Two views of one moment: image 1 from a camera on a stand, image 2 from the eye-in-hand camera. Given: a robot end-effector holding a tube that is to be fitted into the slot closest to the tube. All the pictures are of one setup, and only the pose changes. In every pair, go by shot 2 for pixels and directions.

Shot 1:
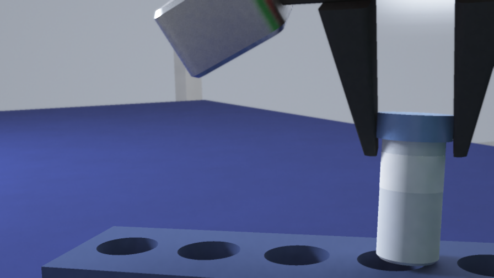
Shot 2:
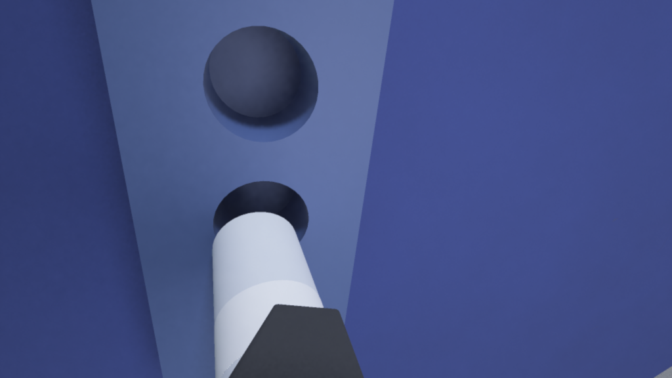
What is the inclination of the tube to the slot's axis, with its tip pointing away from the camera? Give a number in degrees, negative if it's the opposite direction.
-3

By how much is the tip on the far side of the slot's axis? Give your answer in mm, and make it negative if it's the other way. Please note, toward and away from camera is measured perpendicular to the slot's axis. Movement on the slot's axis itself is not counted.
4.6

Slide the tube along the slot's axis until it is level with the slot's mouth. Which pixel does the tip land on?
(255, 240)

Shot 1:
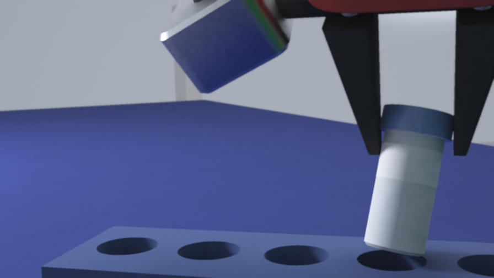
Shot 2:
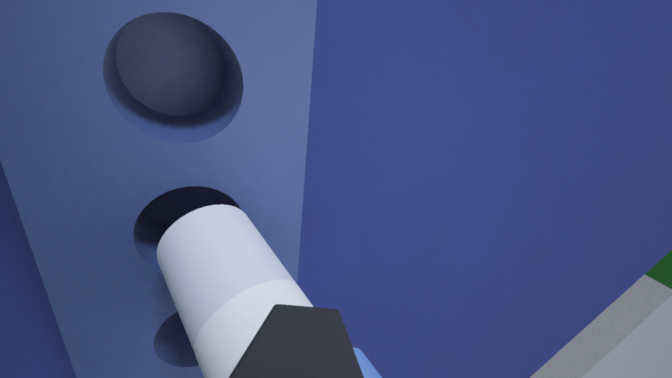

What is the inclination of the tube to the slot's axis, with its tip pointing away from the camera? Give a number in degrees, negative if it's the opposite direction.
-11

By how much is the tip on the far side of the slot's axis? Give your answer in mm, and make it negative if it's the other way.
0.6

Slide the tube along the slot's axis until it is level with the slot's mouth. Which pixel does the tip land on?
(204, 232)

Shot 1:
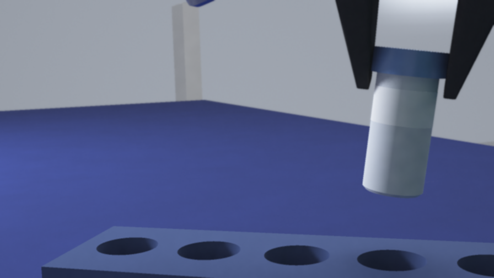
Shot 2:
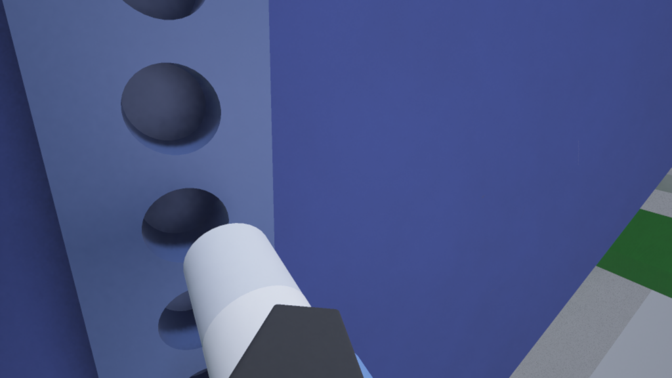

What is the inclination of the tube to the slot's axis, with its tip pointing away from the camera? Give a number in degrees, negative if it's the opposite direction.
-7

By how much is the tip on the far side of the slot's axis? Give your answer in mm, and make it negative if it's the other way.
1.4

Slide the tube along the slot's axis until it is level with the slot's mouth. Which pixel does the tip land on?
(209, 222)

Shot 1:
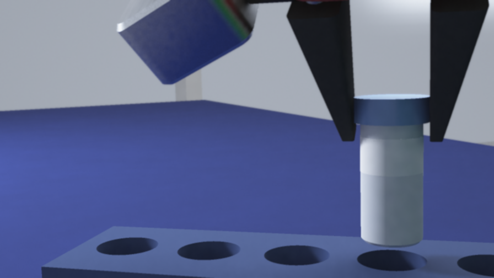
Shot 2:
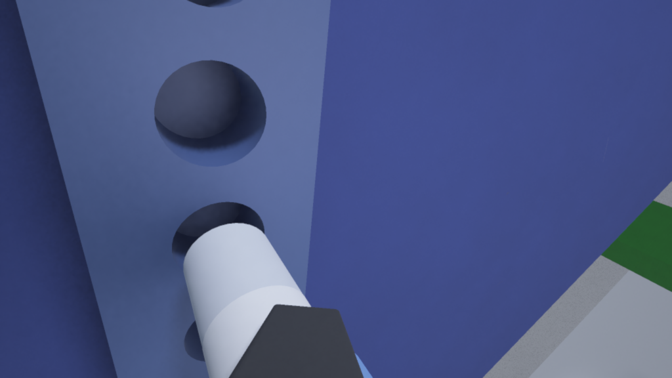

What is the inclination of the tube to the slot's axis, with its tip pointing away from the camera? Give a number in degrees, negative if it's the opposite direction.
0

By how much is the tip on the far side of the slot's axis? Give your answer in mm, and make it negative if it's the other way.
0.0

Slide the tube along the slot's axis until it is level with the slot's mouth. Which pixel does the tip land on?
(221, 241)

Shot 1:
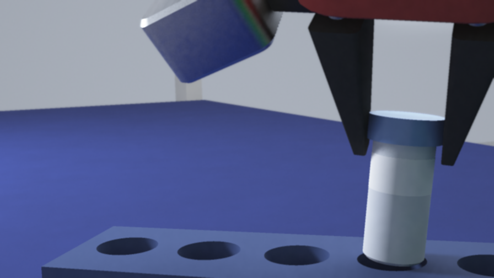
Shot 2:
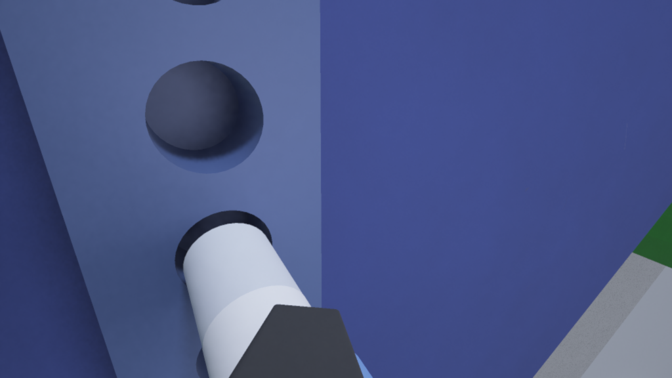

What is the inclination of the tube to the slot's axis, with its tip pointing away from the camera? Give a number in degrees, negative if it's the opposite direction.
-5

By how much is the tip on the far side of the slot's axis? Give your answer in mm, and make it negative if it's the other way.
0.4

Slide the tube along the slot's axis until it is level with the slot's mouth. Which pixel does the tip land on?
(227, 255)
